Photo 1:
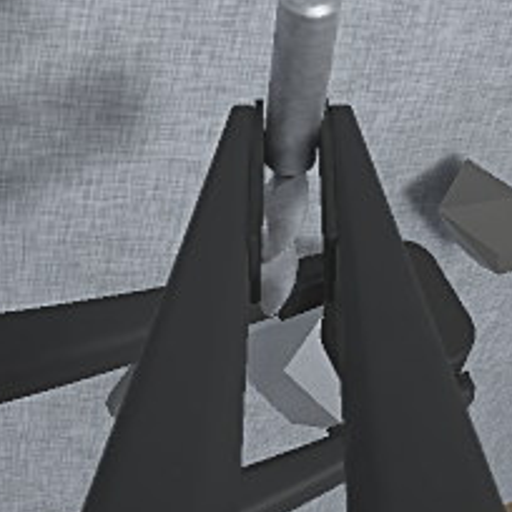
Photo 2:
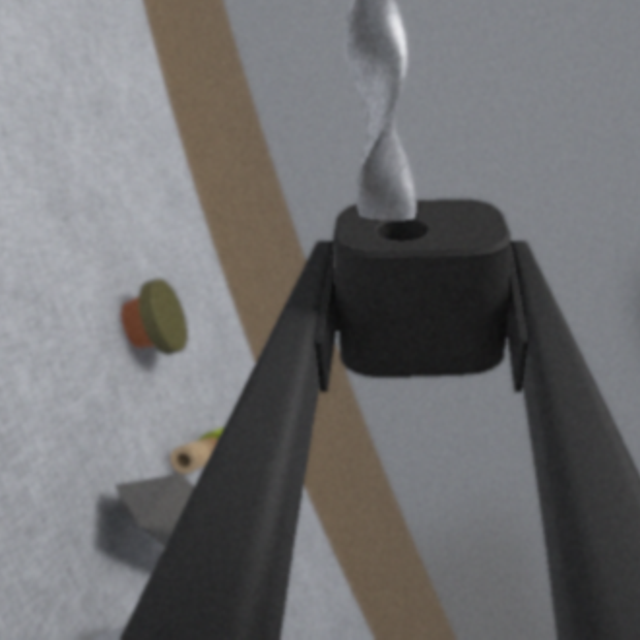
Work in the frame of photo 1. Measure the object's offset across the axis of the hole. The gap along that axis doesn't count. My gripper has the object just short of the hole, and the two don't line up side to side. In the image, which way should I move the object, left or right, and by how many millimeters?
Right, 19.5 mm

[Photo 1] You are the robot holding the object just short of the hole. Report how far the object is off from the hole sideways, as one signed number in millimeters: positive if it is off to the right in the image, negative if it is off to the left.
-19.5 mm

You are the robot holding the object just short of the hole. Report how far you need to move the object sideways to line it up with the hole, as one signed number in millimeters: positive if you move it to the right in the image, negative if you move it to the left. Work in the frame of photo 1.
+19.5 mm

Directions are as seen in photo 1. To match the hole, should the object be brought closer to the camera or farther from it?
Farther

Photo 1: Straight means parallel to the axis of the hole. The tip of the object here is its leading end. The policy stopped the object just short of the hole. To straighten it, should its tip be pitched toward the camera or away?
Its tip should be pitched away from the camera.

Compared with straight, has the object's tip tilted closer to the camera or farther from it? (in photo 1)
Closer to the camera.

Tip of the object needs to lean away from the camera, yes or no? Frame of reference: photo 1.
Yes

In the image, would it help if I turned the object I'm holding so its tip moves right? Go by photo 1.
Yes
